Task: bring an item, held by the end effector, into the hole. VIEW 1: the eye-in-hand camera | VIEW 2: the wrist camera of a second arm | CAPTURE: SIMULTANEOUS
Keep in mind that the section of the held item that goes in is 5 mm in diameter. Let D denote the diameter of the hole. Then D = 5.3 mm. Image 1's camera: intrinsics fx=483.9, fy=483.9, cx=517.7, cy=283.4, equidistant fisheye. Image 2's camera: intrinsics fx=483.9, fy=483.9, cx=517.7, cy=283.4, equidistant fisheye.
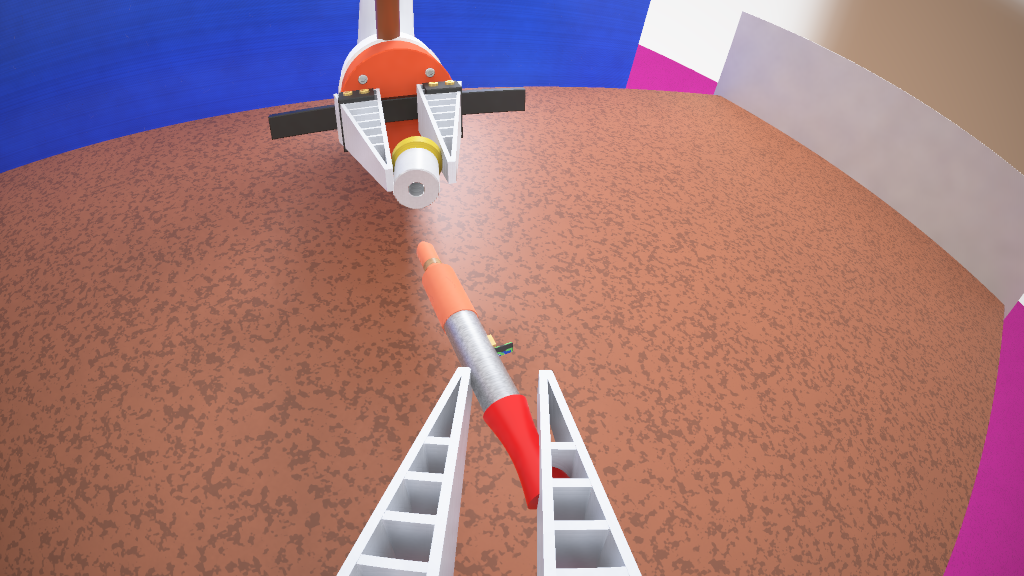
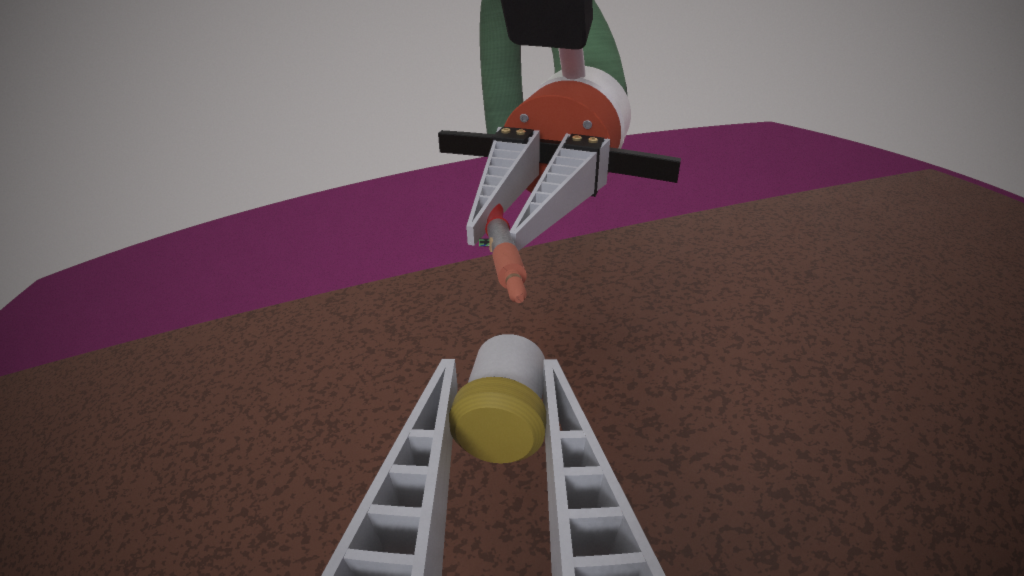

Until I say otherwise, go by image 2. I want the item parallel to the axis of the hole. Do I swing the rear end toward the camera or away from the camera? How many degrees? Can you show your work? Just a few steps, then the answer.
Tip at [519, 299]
50 mm back along its center line: [499, 235]
If it were straight, that would be at [535, 235]
The difference has a component of 6.6 px away from the camera
At about 2.49 px/mm, that's 6.6 / 2.49 = 2.7 mm
Its rear end leans asin(2.7 / 50) = 3° that way, so its tip points toward the camera
Answer: 3 degrees toward
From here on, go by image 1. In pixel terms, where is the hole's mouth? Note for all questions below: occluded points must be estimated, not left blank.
[416, 189]
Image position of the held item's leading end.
[422, 244]
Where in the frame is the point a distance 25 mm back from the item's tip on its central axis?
[451, 304]
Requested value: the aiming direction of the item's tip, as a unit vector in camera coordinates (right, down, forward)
[-0.42, -0.63, 0.66]
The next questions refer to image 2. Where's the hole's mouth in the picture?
[511, 362]
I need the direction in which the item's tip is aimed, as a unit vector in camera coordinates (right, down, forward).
[0.14, 0.44, -0.88]
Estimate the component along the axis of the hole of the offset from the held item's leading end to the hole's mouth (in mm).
30.0
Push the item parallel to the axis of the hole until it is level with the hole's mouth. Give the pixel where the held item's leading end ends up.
[503, 362]
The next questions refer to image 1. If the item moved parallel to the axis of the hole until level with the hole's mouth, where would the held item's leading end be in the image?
[421, 189]
